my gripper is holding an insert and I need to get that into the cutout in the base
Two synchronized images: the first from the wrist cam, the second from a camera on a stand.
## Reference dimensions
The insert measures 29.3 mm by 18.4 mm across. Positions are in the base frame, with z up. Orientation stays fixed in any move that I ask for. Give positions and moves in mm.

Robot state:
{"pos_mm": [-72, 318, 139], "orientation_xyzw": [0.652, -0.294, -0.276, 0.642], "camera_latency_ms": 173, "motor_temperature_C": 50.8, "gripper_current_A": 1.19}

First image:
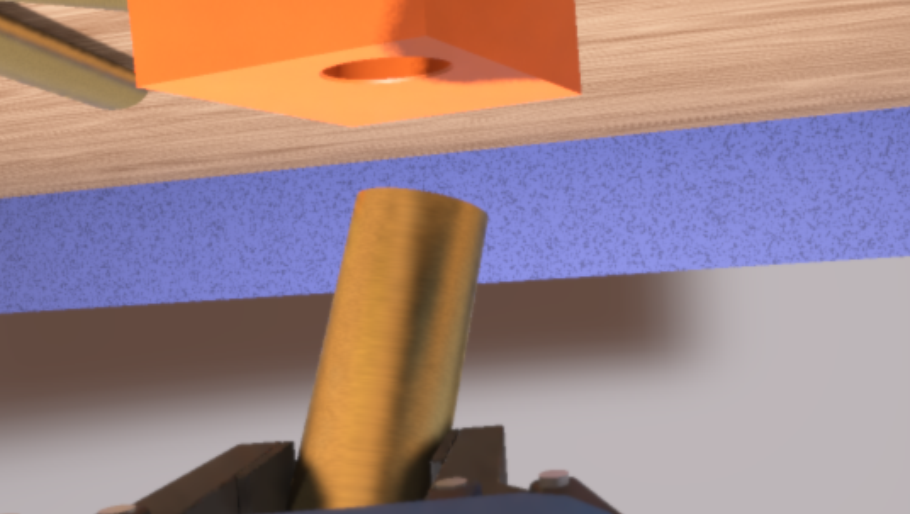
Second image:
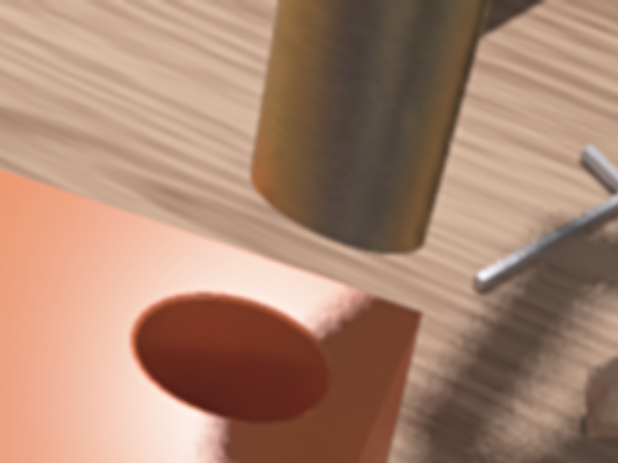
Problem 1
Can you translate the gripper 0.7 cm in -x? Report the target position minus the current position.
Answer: [-7, 0, 0]
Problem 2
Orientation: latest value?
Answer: [0.652, -0.294, -0.276, 0.642]
